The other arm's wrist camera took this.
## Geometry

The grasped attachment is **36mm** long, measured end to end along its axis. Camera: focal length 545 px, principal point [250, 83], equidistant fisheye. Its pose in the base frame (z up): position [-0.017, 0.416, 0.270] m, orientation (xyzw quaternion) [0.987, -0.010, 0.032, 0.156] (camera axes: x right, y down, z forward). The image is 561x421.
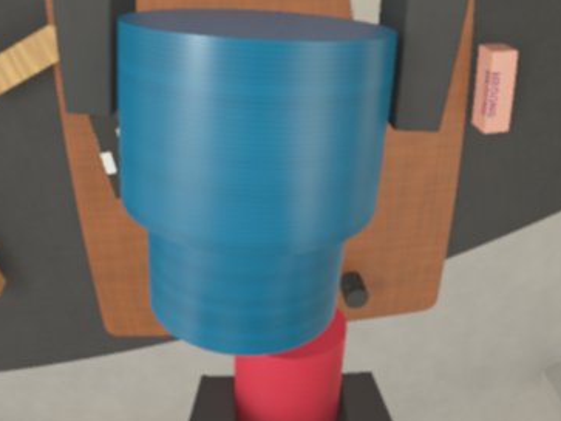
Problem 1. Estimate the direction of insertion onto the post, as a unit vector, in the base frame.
[-0.02, -0.99, 0.10]
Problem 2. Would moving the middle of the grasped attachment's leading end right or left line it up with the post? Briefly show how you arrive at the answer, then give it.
Leading end at [243, 298], post at [290, 322]
Gap along the axis ≈ 6.9 mm
Pushed straight on, it lands at [243, 337]
Its miss has a component of 46.9 px left
Scale that way ≈ 7.09 px/mm
Offset = 46.9 / 7.09 = 6.6 mm
=> Right
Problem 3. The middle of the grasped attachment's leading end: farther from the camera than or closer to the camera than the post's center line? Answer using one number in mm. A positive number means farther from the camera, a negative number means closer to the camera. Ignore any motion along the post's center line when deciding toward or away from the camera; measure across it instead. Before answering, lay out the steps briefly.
Leading end at [243, 298], post at [290, 322]
Gap along the axis ≈ 6.9 mm
Pushed straight on, it lands at [243, 337]
Its miss has a component of 15.7 px closer to the camera
Scale that way ≈ 4.24 px/mm
Offset = 15.7 / 4.24 = 3.7 mm
=> -3.7
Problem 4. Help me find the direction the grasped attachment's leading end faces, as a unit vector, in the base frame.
[-0.07, -0.99, 0.09]
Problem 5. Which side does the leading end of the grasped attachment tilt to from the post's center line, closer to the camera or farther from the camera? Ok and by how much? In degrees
0°
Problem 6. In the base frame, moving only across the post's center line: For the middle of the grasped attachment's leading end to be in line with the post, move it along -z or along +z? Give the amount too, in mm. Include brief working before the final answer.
Move right ≈ 6.6 mm, along [0.99, -0.01, 0.11]
Move farther from the camera ≈ 3.7 mm, along [0.10, -0.10, -0.99]
z: 6.6 × 0.11 + 3.7 × -0.99 = -2.9 mm
=> 2.9 mm -z
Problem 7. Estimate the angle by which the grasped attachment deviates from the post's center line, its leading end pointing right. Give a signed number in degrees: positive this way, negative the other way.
-3
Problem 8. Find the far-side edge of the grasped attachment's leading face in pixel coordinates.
[247, 252]
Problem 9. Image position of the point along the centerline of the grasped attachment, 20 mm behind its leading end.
[250, 158]
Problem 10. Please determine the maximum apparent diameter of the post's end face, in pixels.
113
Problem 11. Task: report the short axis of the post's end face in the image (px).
67
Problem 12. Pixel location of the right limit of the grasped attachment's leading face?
[334, 302]
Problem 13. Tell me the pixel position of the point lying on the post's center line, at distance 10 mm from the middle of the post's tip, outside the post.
[292, 265]
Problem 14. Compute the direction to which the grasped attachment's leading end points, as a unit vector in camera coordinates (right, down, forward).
[-0.05, 0.98, 0.22]
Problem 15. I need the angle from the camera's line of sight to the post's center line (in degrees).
53
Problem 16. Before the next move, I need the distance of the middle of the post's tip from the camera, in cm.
8.1 cm
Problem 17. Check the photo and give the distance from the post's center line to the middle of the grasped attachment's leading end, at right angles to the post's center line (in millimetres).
7.6
